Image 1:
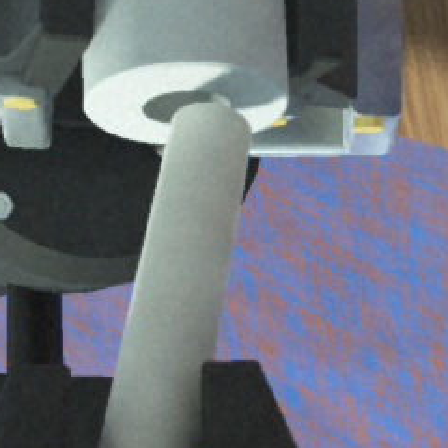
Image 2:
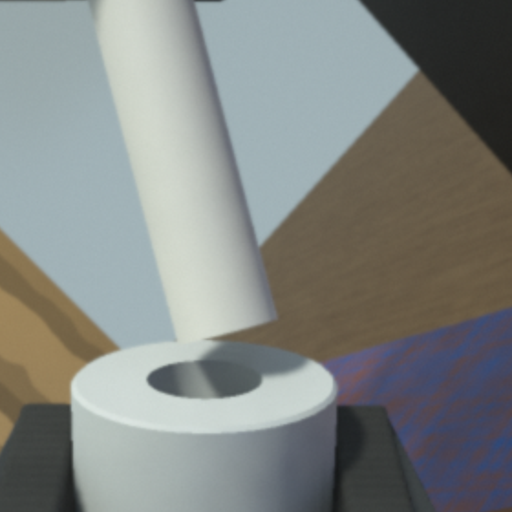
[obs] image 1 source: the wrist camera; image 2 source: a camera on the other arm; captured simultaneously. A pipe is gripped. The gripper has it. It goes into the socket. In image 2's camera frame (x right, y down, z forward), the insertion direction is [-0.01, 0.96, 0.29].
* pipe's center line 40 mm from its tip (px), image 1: [150, 439]
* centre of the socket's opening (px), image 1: [186, 108]
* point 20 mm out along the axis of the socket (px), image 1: [191, 269]
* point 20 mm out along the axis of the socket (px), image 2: [205, 164]
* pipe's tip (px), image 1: [211, 130]
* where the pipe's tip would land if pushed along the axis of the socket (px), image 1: [210, 100]
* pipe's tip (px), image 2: [227, 331]
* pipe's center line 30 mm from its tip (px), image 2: [147, 23]
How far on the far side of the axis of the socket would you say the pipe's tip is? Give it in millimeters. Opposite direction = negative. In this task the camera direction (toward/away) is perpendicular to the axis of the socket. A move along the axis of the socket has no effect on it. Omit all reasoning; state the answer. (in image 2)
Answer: 2.9
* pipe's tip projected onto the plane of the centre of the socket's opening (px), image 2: [227, 369]
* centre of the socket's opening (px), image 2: [204, 378]
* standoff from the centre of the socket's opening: 3.8 mm
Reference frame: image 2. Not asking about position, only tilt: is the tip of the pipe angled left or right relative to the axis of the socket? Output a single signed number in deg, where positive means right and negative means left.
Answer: 15.2
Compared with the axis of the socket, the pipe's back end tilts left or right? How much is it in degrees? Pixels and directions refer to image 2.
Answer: left, 15.2°
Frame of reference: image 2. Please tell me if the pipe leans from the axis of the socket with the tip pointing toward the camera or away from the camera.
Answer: toward
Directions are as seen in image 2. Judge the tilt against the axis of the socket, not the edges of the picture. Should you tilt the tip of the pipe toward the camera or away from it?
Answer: away
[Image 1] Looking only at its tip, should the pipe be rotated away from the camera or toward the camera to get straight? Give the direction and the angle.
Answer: Toward the camera, 19.1°
